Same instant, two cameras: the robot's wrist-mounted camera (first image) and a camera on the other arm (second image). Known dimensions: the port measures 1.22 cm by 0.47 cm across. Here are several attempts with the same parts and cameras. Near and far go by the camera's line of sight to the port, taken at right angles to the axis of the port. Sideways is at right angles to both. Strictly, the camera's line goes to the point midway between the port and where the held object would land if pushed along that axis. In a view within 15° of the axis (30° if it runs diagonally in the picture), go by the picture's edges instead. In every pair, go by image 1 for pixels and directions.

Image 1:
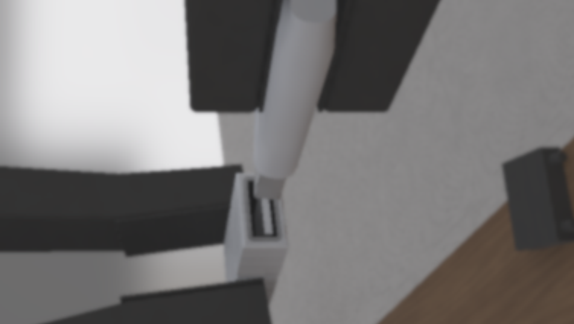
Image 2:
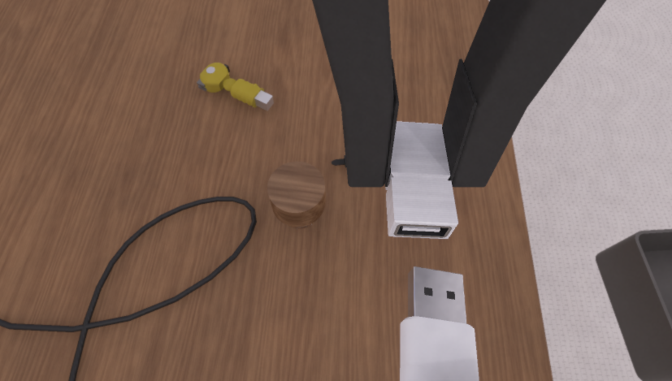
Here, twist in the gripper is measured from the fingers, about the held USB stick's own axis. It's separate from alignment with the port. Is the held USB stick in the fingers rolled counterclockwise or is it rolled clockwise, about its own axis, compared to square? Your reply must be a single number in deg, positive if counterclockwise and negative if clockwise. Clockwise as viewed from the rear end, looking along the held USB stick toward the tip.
-6

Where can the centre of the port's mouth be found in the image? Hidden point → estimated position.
(262, 208)

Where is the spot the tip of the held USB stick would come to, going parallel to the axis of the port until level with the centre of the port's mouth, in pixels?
(260, 199)

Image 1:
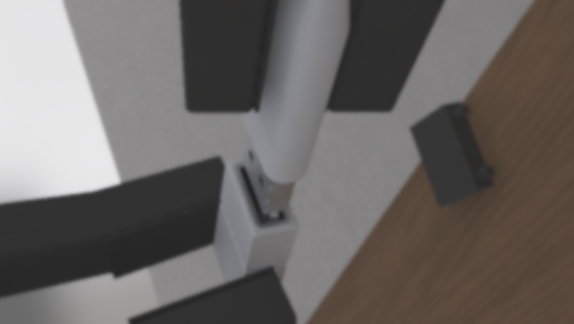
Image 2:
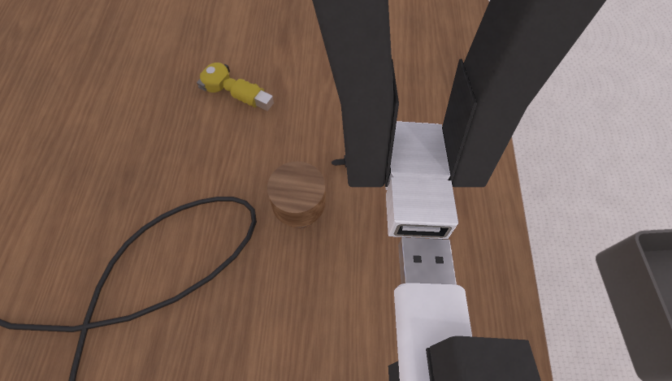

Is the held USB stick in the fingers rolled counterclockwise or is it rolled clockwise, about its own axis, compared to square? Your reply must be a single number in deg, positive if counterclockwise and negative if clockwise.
13

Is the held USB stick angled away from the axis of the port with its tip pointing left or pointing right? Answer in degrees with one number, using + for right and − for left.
0

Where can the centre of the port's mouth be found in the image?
(261, 192)

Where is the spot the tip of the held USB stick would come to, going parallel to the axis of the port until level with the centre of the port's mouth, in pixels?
(262, 192)

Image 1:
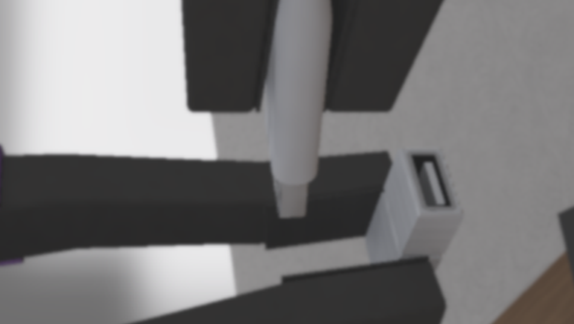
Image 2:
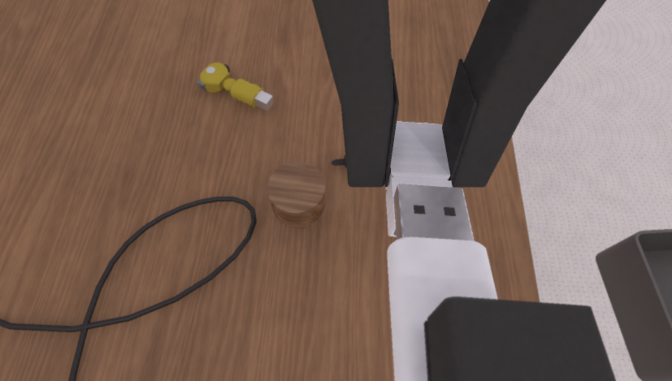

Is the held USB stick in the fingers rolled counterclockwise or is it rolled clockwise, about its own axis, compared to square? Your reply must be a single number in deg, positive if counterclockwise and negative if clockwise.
0

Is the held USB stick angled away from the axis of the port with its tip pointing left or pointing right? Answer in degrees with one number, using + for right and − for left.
5

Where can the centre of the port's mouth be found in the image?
(430, 180)

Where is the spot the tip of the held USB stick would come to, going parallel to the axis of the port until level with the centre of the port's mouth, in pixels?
(282, 211)

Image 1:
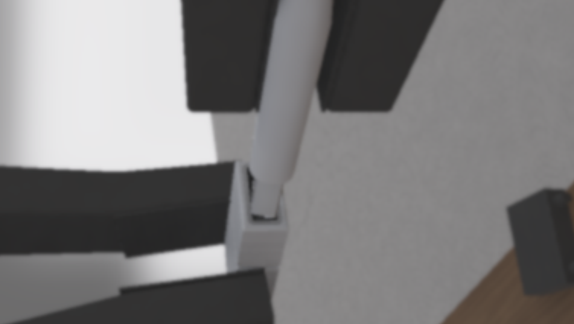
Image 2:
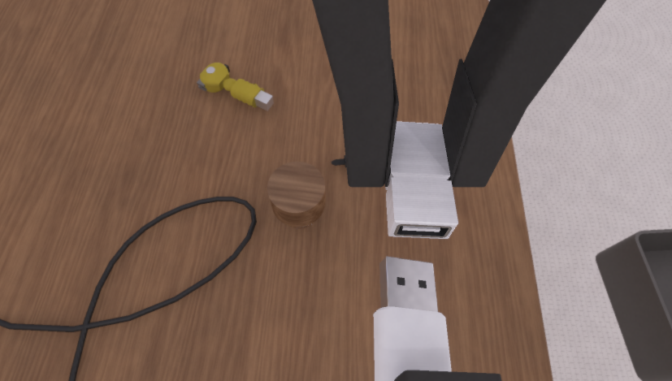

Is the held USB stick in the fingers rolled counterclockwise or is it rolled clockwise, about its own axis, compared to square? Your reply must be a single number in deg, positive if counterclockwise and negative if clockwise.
-12

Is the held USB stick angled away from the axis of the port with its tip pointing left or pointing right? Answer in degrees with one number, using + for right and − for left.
0

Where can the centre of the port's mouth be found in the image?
(261, 193)

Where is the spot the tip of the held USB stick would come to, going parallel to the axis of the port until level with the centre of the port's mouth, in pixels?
(260, 216)

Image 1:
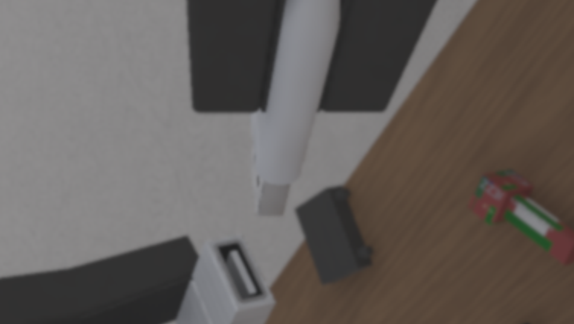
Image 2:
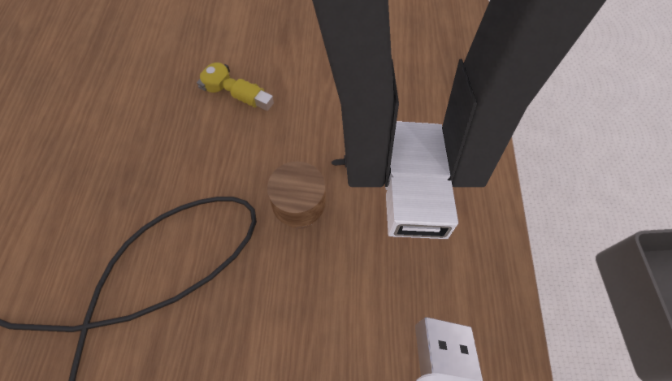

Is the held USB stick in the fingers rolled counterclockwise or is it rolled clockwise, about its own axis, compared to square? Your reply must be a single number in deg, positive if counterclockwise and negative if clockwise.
0

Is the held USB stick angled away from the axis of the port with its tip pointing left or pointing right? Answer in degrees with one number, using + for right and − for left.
7

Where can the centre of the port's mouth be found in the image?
(239, 270)

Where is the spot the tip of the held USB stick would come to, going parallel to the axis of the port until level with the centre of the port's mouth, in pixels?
(234, 261)
